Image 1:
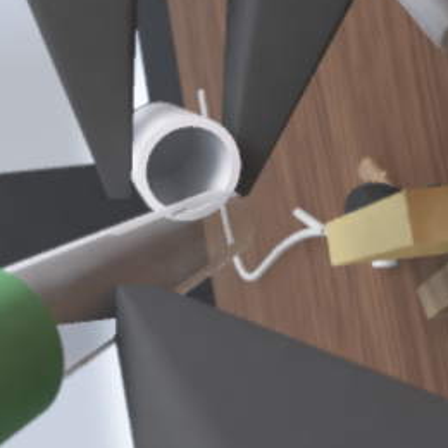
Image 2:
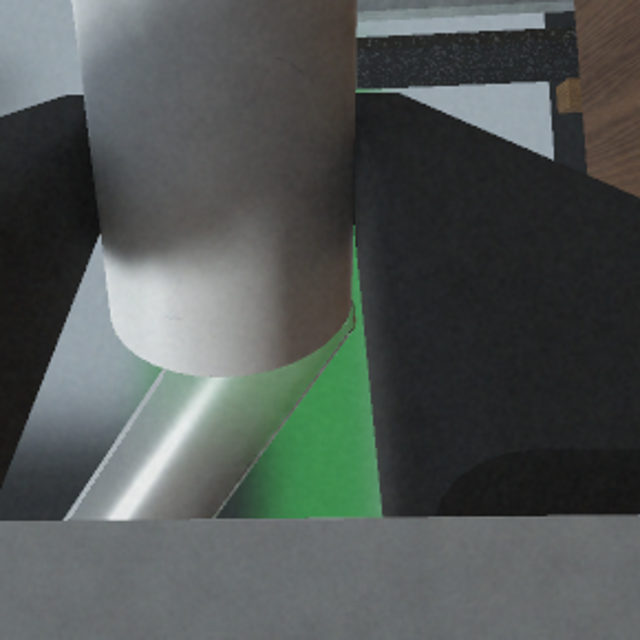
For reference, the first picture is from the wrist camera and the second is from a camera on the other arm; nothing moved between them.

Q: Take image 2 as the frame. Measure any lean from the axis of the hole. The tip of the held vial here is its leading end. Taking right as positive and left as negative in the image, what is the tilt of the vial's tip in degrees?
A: 32.2°

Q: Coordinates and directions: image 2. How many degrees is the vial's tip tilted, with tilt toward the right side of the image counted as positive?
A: 32.2°

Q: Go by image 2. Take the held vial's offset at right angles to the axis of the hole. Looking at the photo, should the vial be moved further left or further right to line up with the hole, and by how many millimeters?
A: Further left, 7.6 mm

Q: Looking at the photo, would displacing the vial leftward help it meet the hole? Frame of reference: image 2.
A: Yes

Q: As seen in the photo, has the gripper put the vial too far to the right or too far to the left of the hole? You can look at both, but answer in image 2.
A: It has put it too far to the right.

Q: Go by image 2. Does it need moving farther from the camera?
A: No.

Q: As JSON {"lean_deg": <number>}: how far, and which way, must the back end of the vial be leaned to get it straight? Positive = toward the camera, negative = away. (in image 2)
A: {"lean_deg": -1.8}

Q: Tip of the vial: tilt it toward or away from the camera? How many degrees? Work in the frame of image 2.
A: Toward, 1.8°
